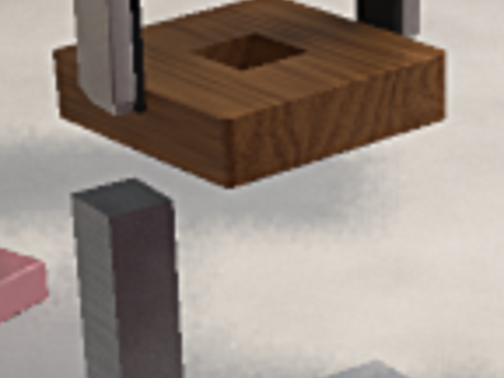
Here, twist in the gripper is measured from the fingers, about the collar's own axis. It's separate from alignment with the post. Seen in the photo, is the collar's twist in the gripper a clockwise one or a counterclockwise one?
It's a counterclockwise twist.
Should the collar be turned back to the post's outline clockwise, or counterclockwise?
clockwise
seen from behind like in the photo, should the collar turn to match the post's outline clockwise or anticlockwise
clockwise
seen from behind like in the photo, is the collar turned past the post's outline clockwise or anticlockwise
anticlockwise
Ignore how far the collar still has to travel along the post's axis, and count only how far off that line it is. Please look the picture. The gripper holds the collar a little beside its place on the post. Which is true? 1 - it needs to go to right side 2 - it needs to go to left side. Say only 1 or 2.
2
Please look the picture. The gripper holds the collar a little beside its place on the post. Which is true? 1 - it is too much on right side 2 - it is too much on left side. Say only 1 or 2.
1
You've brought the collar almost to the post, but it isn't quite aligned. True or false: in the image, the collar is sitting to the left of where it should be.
False
